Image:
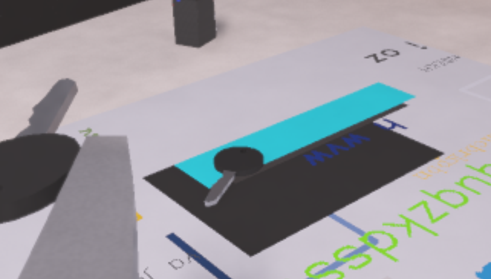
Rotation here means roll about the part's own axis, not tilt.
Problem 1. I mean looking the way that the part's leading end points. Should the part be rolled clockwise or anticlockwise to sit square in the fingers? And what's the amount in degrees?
10 degrees clockwise

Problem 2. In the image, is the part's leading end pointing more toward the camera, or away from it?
Away
